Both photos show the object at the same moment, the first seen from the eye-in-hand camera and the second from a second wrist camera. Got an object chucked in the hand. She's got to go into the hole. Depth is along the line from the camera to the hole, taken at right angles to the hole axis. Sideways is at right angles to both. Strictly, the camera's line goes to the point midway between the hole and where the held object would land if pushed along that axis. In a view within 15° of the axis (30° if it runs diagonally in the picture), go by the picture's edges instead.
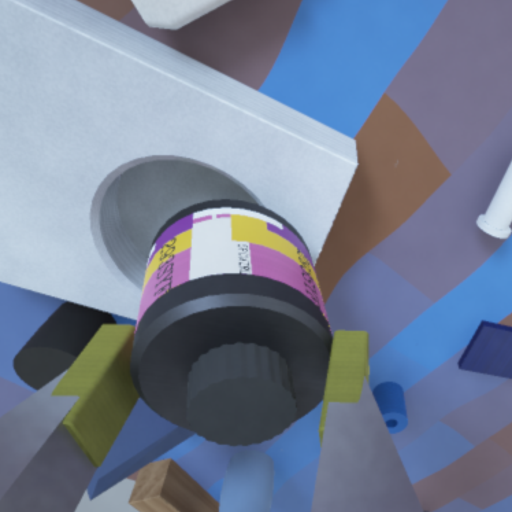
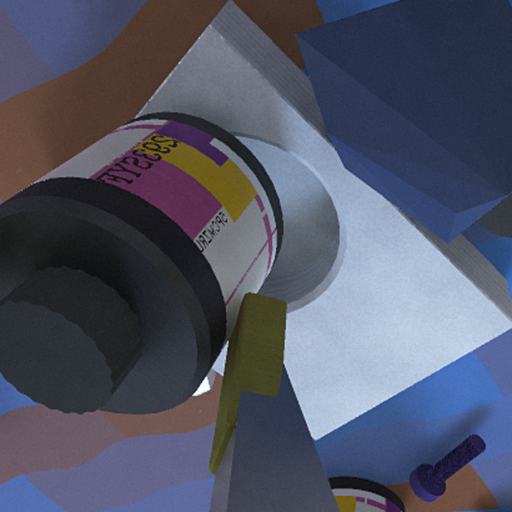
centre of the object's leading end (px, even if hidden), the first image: (235, 271)
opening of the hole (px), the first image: (192, 249)
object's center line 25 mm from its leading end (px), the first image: (238, 315)
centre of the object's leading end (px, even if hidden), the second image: (190, 209)
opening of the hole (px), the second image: (238, 235)
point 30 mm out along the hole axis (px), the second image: (214, 302)
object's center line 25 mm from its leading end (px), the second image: (147, 255)
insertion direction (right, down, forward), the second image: [0.10, -0.65, 0.75]
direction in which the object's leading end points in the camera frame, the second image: [0.25, -0.57, 0.78]
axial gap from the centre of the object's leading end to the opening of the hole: 4.3 mm
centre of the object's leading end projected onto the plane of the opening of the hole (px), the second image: (194, 201)
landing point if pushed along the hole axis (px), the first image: (237, 264)
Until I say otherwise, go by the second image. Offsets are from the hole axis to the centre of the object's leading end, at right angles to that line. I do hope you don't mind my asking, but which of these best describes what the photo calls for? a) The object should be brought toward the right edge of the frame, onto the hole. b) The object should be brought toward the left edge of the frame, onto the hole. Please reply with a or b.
a
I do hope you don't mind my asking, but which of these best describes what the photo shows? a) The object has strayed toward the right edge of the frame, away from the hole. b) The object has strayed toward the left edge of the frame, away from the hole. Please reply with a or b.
b
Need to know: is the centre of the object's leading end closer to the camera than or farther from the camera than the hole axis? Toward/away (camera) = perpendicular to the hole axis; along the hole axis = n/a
closer
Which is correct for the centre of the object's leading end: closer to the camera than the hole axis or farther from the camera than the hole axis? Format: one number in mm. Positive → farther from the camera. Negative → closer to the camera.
-4.6
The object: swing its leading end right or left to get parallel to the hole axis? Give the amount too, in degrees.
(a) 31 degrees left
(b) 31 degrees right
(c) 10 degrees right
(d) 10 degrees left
d
